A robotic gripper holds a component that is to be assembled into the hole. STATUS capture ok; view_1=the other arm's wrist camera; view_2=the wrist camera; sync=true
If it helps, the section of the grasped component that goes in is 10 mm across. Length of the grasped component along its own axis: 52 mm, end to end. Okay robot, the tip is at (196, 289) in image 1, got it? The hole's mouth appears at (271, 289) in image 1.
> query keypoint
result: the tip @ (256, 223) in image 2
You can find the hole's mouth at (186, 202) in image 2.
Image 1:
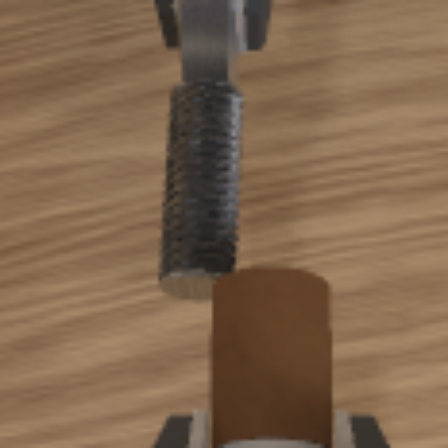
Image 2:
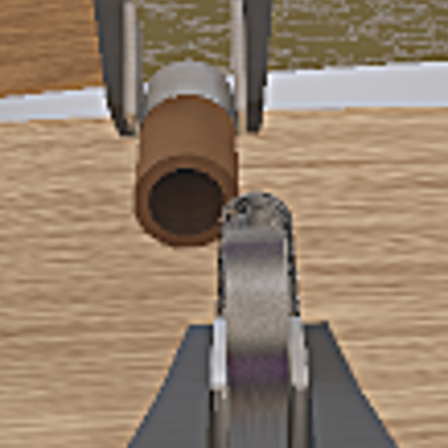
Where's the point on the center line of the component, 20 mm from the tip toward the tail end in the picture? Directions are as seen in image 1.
(204, 143)
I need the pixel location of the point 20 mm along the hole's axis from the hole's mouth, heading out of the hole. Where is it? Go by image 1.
(271, 143)
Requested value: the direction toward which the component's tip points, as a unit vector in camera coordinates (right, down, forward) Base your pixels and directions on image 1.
[-0.03, 0.98, -0.19]
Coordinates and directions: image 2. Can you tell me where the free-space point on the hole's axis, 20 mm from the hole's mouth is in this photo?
(184, 281)
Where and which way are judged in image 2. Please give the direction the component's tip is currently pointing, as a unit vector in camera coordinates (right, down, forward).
[-0.02, -0.55, 0.84]
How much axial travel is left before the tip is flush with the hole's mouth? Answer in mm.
1.2 mm
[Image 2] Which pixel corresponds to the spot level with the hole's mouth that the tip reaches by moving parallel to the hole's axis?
(255, 218)
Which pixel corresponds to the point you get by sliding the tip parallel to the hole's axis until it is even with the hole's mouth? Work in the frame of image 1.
(196, 298)
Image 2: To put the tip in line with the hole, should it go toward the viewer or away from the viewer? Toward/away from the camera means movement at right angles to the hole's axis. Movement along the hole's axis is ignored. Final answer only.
Toward
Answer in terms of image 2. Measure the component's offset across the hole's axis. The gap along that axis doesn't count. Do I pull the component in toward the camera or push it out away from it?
Pull it in toward the camera, 2.7 mm.
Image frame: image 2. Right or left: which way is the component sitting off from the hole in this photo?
right
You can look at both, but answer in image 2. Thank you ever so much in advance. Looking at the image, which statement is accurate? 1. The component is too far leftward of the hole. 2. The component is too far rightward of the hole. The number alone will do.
2
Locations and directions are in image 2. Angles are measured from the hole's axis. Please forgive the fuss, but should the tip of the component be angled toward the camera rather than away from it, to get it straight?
Yes
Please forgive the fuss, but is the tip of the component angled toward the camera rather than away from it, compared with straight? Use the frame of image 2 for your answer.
No
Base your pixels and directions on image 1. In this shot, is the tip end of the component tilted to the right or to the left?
It's tilted to the left.
